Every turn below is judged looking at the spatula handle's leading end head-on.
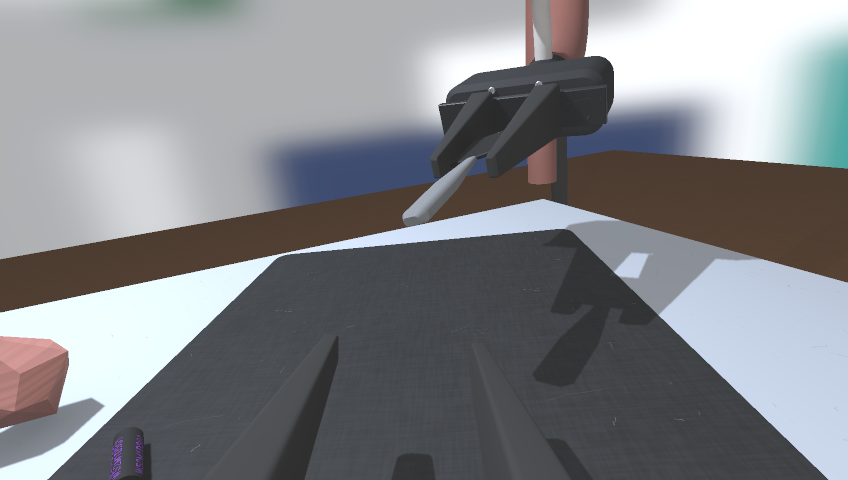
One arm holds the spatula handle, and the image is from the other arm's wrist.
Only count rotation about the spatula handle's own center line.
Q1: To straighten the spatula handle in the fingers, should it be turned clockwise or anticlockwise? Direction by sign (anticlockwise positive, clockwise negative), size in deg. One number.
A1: -15
